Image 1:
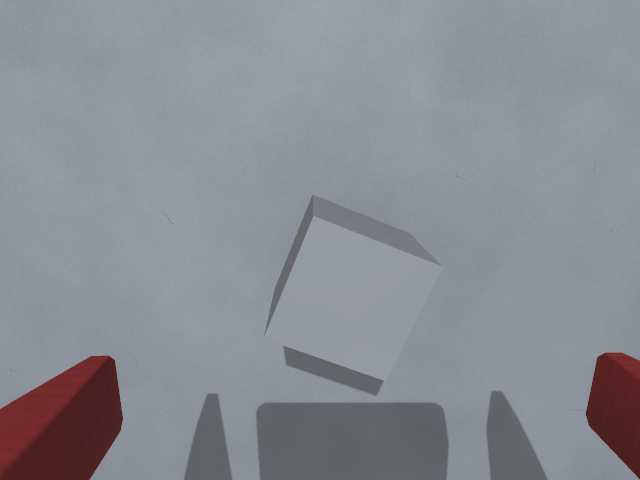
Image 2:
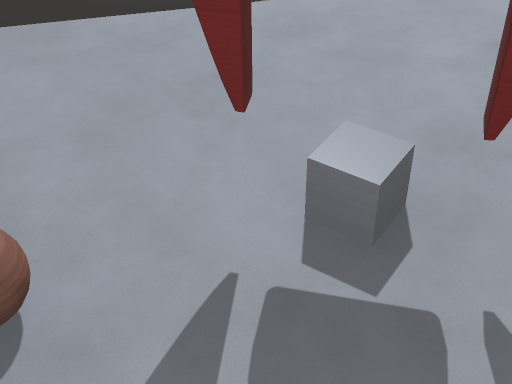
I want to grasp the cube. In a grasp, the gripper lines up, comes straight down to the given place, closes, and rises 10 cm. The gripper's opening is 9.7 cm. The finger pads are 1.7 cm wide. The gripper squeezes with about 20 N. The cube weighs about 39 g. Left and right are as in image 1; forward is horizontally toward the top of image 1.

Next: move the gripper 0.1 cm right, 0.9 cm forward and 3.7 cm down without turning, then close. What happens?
It's held firmly, and lifts cleanly.

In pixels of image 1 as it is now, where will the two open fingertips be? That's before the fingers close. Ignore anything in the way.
(177, 284) and (514, 283)

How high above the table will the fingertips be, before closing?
2.2 cm

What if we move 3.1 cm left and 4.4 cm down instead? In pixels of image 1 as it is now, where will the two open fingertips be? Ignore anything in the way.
(82, 302) and (397, 301)

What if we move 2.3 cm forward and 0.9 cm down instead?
(124, 266) and (581, 266)

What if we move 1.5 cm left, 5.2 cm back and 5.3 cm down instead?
(163, 426) and (429, 423)

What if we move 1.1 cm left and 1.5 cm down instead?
(99, 351) and (502, 348)
